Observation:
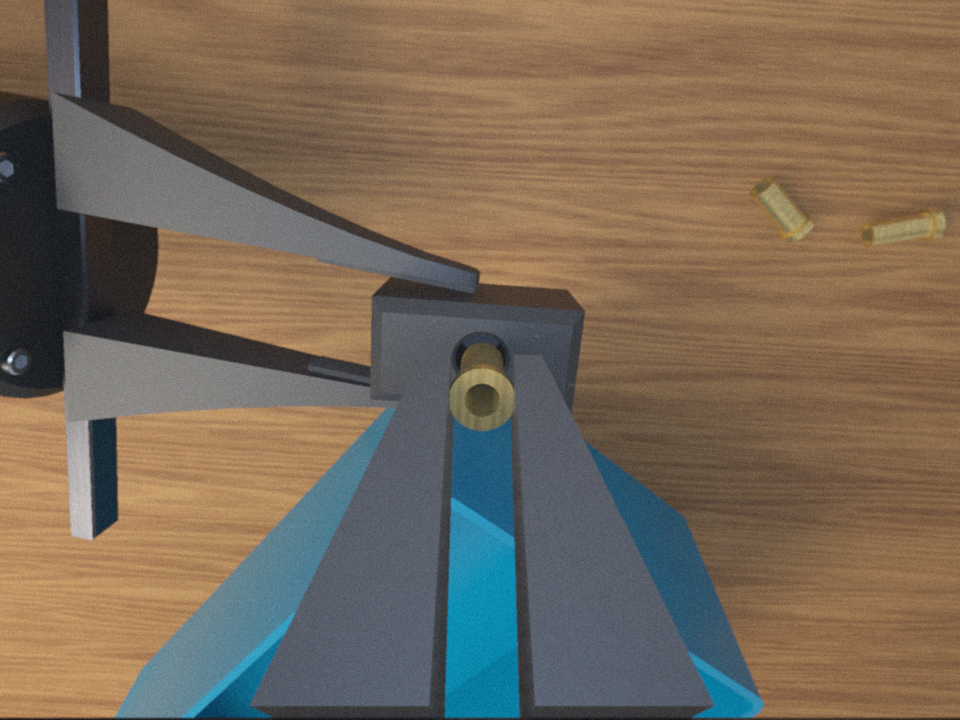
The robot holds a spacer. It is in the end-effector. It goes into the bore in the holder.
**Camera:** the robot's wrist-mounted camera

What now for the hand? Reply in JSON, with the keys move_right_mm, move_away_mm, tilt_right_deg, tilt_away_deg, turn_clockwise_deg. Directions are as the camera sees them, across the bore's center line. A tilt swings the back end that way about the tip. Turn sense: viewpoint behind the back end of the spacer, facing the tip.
{"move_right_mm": -0.2, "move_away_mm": -0.3, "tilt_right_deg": 0, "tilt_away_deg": 0, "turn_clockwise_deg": 0}
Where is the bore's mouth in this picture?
[480, 359]
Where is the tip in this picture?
[482, 362]
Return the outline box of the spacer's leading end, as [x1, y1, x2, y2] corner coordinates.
[461, 342, 502, 381]
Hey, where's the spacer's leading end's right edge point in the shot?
[502, 362]
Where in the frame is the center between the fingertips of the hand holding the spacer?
[482, 379]
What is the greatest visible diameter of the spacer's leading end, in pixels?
41 px
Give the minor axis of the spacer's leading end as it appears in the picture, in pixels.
39 px
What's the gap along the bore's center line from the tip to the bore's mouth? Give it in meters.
0.001 m
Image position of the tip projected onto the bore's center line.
[480, 360]
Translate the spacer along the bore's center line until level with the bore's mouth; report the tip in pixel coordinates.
[482, 361]
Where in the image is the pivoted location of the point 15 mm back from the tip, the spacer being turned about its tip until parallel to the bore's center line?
[482, 394]
